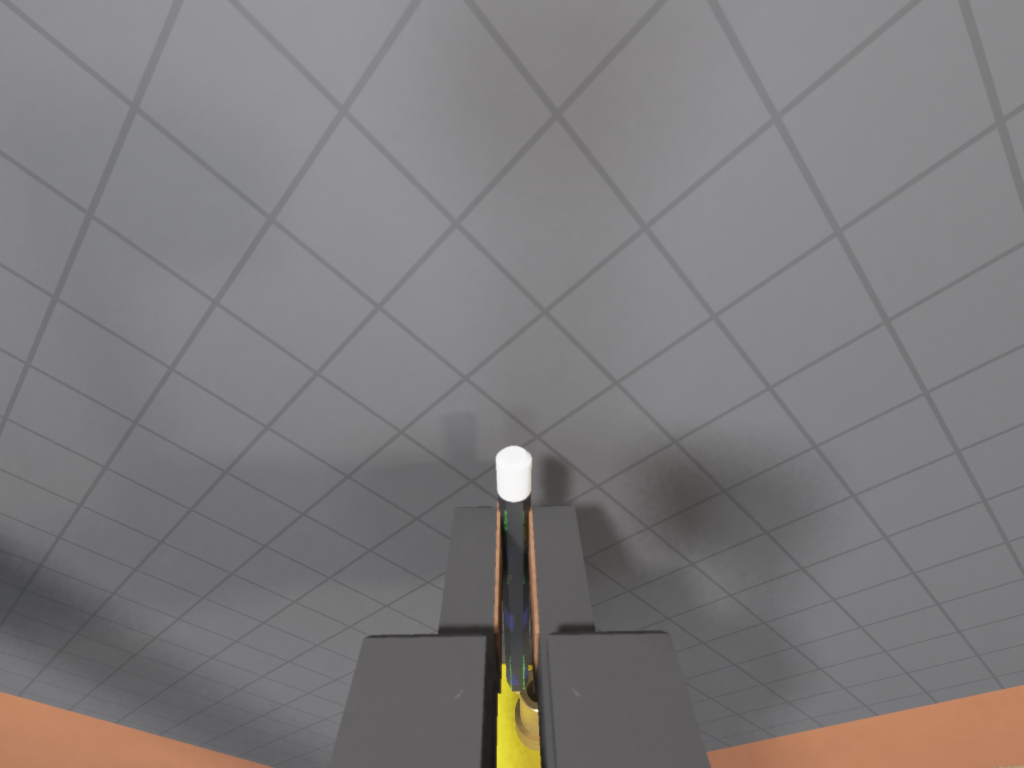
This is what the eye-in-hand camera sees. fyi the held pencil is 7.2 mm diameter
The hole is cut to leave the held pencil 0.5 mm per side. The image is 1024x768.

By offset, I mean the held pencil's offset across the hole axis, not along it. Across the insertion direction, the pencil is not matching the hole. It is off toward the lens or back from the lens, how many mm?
Toward the lens, 3 mm.
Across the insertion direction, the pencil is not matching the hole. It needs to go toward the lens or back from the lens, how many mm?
Back from the lens, 3 mm.
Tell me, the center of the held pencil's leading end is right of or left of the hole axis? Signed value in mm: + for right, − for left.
-7
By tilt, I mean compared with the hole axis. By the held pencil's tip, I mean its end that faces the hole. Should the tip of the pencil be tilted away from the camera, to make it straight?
Yes
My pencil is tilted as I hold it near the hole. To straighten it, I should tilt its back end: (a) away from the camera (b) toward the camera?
b
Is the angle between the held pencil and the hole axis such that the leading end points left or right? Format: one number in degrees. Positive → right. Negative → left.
0
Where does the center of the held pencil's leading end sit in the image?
[517, 692]
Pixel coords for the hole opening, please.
[538, 688]
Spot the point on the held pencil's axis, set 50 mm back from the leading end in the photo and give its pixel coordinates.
[516, 610]
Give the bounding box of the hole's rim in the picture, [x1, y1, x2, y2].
[526, 675, 549, 702]
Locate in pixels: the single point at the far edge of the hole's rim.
[538, 675]
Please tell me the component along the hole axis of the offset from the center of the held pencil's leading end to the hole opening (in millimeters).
4 mm
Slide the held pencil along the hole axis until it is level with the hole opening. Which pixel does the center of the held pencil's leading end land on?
[517, 697]
